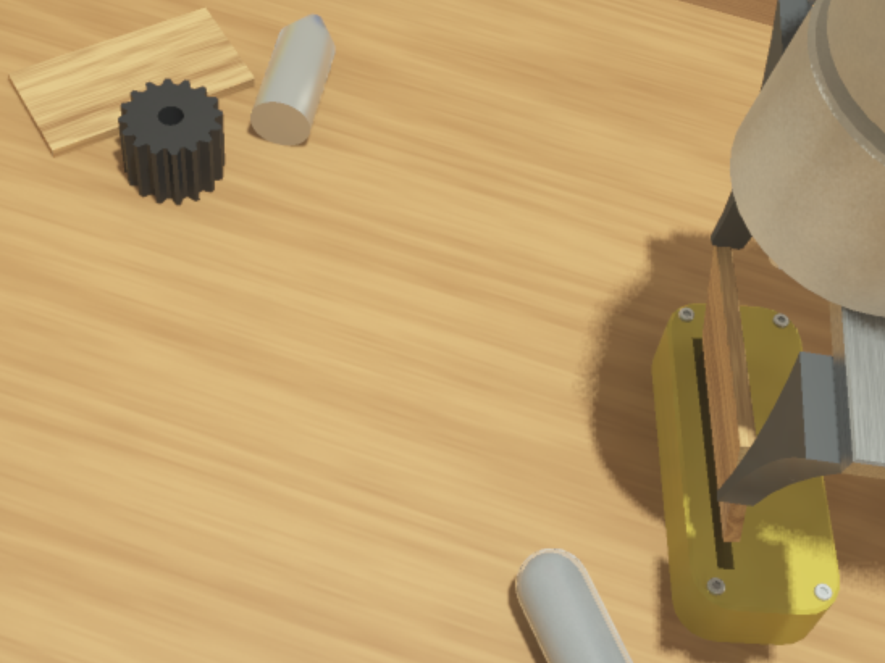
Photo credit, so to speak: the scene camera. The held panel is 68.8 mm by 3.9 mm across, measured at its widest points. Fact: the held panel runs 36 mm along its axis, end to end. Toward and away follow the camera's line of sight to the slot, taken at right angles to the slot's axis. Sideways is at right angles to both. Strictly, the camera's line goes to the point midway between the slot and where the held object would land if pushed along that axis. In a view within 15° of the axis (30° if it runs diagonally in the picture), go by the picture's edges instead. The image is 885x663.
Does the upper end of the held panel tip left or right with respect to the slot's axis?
Left
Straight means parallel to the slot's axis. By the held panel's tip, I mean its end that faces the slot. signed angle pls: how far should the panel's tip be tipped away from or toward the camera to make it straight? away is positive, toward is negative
+5°
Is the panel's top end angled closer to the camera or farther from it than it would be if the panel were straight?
It's angled farther from the camera.
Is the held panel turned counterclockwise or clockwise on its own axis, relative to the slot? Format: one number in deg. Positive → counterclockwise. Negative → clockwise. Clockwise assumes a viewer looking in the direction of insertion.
-3
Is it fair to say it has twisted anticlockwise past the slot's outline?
No
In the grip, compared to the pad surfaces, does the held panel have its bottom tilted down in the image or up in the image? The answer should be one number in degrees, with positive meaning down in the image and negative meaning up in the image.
15
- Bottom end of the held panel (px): [719, 432]
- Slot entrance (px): [712, 447]
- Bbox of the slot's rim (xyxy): [692, 337, 734, 569]
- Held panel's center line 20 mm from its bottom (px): [727, 380]
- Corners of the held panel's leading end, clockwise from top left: [701, 336], [716, 336], [739, 542], [723, 542]
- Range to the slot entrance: 38.2 cm
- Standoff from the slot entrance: 7.5 mm
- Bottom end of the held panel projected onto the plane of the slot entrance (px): [712, 447]
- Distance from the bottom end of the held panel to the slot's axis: 0.0 mm
